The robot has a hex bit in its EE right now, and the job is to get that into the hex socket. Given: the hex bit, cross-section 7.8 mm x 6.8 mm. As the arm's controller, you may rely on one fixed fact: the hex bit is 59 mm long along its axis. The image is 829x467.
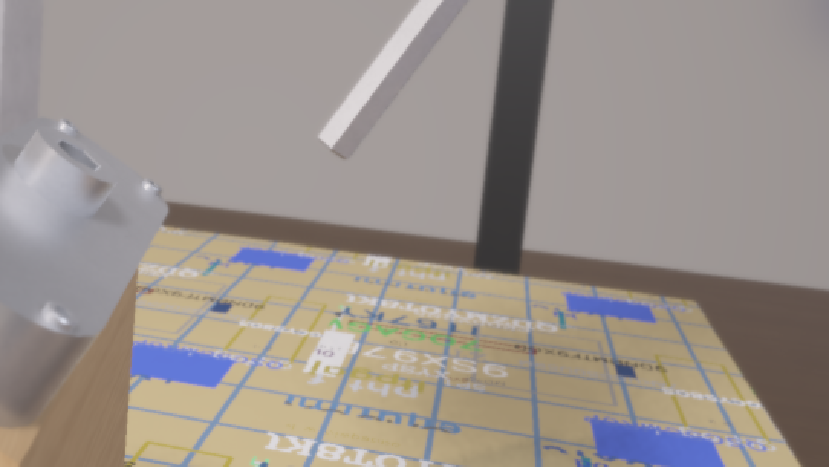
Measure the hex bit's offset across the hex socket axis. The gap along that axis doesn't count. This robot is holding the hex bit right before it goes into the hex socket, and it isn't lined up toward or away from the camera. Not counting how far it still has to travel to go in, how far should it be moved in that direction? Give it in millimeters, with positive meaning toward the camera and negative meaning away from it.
+22.1 mm

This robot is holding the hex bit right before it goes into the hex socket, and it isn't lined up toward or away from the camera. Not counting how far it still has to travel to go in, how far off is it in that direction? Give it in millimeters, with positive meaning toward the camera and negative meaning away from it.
-22.1 mm

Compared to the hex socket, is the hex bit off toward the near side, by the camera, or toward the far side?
Toward the far side, 22.1 mm.

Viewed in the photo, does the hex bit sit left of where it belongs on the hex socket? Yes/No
No
